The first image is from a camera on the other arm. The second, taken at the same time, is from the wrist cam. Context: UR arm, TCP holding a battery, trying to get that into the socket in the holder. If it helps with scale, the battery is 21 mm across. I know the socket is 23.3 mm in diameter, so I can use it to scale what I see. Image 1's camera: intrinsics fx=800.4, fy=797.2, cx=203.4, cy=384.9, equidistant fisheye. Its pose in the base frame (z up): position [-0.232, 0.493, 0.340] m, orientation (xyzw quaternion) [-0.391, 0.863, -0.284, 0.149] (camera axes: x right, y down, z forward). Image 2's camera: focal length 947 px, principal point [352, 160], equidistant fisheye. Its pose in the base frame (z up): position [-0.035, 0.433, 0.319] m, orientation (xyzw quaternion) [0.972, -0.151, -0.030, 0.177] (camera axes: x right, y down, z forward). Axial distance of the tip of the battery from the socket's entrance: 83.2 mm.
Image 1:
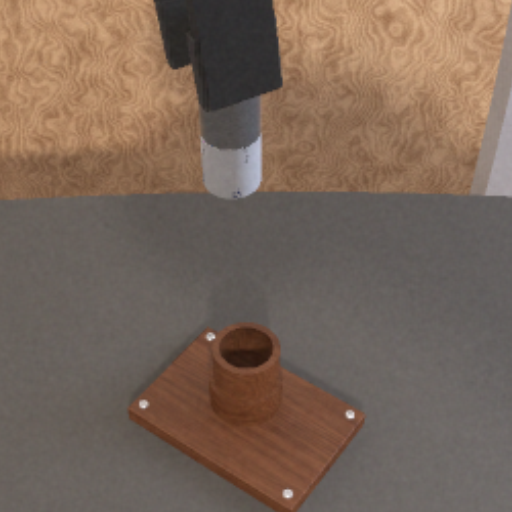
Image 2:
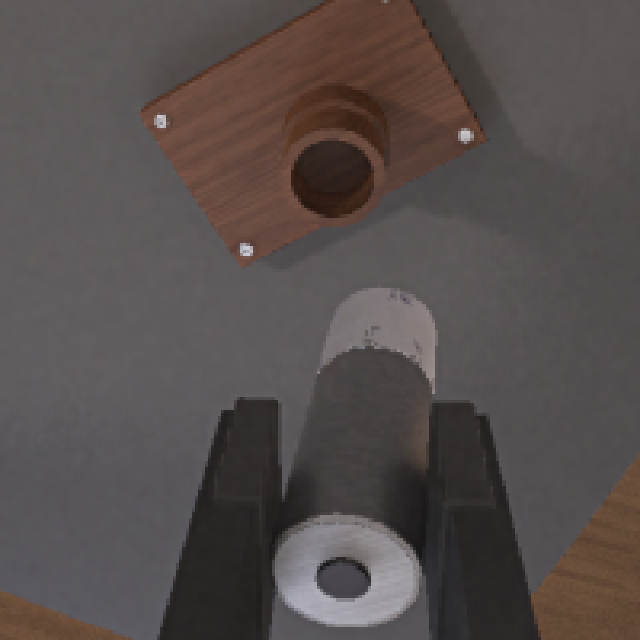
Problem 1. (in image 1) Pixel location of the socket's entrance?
[246, 347]
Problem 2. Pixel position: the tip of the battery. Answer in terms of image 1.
[232, 179]
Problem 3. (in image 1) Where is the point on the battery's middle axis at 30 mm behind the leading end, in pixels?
[229, 116]
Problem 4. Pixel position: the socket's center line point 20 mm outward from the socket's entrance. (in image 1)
[246, 316]
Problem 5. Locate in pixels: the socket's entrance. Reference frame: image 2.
[332, 179]
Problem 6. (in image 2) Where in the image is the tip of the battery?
[383, 334]
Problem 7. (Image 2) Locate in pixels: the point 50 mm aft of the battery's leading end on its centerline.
[358, 487]
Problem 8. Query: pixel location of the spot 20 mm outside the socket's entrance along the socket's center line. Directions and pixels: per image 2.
[331, 208]
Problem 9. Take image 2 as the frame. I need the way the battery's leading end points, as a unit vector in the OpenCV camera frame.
[0.10, -0.30, 0.95]
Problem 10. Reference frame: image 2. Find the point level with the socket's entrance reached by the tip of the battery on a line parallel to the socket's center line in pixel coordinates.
[375, 177]
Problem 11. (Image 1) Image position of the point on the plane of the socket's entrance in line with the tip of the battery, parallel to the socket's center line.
[233, 329]
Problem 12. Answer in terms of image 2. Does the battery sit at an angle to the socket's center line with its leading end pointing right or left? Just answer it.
right
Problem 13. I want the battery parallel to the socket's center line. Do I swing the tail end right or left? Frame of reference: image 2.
right
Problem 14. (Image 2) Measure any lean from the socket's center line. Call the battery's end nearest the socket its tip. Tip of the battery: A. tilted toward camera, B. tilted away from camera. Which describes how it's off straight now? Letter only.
B
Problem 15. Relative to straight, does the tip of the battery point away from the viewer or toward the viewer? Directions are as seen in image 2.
away
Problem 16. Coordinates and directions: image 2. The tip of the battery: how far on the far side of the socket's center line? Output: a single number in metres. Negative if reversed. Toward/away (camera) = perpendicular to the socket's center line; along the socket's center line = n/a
-0.0006
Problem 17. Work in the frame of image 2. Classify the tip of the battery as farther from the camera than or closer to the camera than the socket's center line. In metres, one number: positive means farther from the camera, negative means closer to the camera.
-0.0006
